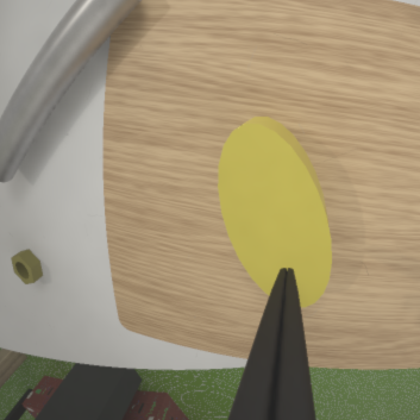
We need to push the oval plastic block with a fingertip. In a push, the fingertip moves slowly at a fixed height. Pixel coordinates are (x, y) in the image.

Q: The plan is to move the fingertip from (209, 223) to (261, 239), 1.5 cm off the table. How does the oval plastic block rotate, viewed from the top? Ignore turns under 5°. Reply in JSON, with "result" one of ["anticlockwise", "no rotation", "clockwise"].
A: {"result": "anticlockwise"}
